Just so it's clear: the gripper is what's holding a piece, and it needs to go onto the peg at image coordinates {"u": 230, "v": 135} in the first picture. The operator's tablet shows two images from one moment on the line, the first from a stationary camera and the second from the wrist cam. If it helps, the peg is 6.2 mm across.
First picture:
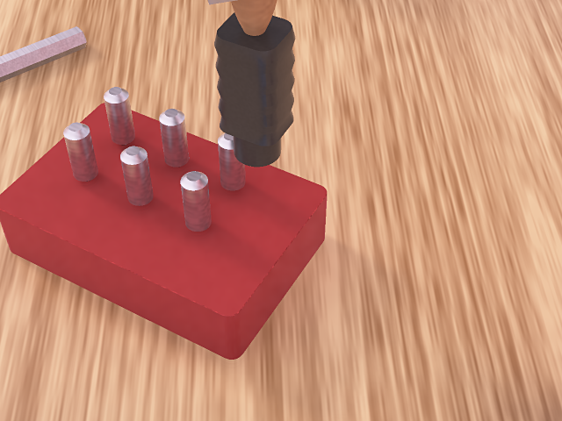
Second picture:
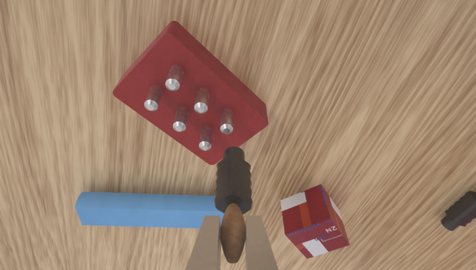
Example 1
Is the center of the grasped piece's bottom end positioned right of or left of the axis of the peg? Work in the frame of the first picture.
Right

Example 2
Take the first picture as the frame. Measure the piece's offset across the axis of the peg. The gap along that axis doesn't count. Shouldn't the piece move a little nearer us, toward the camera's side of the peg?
No
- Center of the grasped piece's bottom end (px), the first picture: [257, 151]
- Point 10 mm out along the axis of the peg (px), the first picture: [228, 103]
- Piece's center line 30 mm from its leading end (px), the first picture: [254, 41]
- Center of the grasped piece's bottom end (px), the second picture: [234, 154]
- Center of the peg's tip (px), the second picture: [226, 130]
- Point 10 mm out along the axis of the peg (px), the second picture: [225, 144]
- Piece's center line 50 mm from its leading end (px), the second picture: [232, 243]
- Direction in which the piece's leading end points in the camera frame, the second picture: [0.00, -0.62, 0.79]
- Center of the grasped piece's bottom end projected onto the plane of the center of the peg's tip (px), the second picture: [234, 148]
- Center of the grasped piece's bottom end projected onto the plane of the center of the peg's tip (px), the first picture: [257, 165]

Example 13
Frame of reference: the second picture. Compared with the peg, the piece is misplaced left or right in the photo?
Right

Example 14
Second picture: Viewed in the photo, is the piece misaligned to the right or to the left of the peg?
Right
